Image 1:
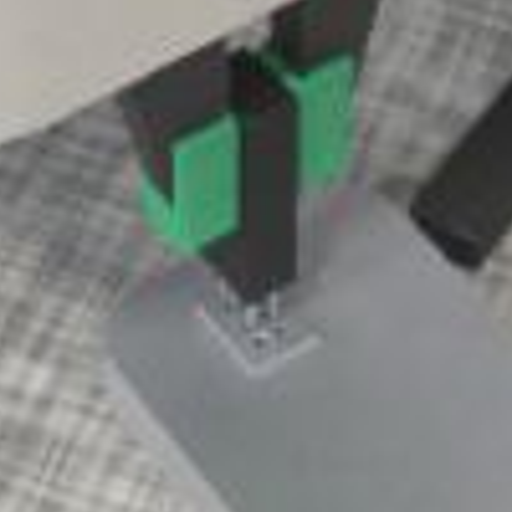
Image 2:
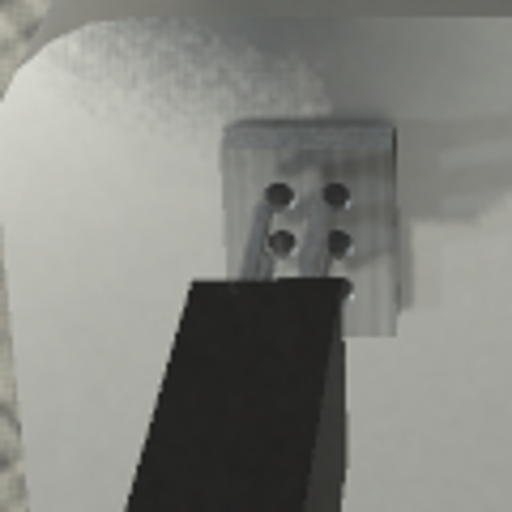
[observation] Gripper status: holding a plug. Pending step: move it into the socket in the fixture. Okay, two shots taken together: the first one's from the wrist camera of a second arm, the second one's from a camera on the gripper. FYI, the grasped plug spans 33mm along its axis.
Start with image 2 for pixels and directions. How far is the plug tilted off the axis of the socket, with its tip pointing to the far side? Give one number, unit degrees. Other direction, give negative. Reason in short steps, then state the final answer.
If it were straight, the plug would be seen about 44° from end-on
It's seen about 42° from end-on
Its back end leans 44 - 42 = 2° to the near side, so its tip points to the far side
Final answer: 2
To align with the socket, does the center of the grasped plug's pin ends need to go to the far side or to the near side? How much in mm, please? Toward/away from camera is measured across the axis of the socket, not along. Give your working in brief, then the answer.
Image 2: tip at [293, 261], socket at [309, 244]
Image 1: tip at [248, 302], socket at [256, 318]
Let g be the gap along the axis, d the offset away from image 2's camera, and s the offset to the right in image 2
s ≈ -0.6 mm
In image 2 it looks 0.7 mm out along the axis: 0.69 g + 0.72 d = 0.7
In image 1 it looks 1.6 mm out along the axis: 0.58 g - 0.74 d + 0.33 s = 1.6
Solving: g = 2.0 mm, d = -0.9 mm
Final answer: Far side, 0.9 mm
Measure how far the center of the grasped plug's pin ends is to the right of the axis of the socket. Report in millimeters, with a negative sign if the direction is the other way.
-0.6
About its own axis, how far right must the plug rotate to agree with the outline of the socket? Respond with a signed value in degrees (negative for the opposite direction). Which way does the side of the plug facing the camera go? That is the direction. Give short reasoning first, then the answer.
Across its tip, its midline runs from [257, 261] to [330, 261]
Matched to the socket, that would run from [257, 261] to [330, 261]
So it's rolled about 0°
Final answer: 0
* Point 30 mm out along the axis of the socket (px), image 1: [260, 131]
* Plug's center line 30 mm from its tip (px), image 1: [246, 104]
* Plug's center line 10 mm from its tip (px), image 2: [251, 461]
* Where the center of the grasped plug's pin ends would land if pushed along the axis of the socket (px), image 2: [300, 227]
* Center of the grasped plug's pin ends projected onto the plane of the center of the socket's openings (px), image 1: [247, 313]
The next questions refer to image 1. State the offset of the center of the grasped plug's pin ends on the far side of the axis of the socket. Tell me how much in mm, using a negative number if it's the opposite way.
0.5
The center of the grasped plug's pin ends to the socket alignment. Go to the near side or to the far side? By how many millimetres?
Near side, 0.5 mm
